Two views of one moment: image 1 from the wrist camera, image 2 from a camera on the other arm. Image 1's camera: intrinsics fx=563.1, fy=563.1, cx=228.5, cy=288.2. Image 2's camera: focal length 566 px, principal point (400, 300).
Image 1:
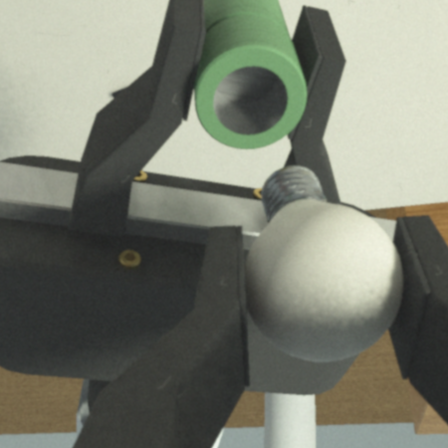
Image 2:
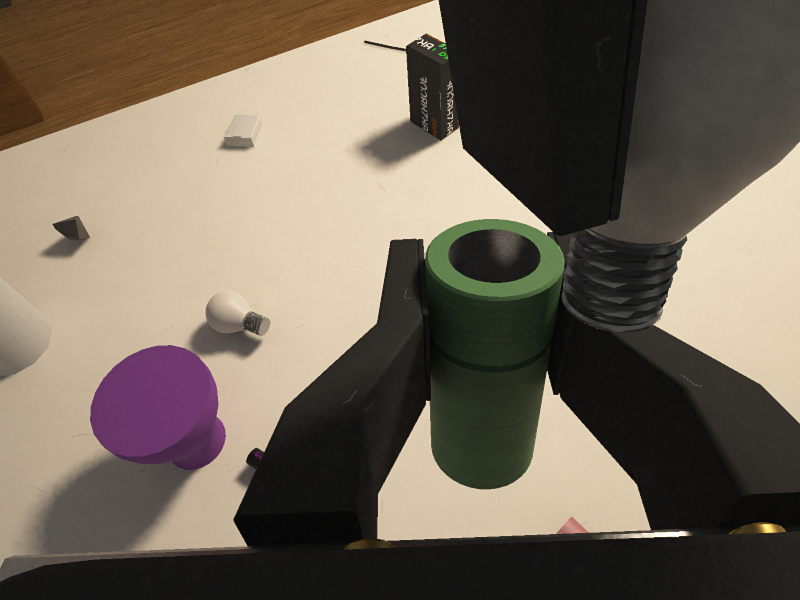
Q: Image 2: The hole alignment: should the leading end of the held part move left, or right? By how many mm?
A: Left, 15.7 mm
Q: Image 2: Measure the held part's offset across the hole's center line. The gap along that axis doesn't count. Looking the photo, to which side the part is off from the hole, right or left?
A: Right
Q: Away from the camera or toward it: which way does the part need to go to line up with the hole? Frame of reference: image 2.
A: away
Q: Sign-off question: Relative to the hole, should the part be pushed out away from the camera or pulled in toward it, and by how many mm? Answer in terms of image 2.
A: Out away from the camera, 11.3 mm
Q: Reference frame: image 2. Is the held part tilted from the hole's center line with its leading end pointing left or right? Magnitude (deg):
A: Left, 1 degree
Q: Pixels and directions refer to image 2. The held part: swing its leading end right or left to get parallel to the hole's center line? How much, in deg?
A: Right, 1 degree
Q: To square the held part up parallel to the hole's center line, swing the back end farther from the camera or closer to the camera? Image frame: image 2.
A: Closer
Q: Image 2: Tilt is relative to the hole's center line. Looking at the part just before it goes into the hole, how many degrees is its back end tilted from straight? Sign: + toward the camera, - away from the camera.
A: -4°
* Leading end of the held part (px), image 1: (289, 190)
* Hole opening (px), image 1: (250, 102)
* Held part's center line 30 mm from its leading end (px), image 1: (325, 294)
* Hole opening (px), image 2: (493, 254)
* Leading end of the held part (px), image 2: (609, 304)
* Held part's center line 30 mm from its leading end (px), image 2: (676, 36)
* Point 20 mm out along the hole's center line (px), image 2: (502, 121)
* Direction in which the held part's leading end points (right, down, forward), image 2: [0.02, 0.81, 0.59]
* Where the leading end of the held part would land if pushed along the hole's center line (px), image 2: (605, 321)
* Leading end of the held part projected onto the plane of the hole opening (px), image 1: (287, 181)
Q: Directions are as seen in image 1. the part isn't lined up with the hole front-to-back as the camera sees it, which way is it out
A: back, away from the camera
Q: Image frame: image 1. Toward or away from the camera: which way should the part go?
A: Toward the camera
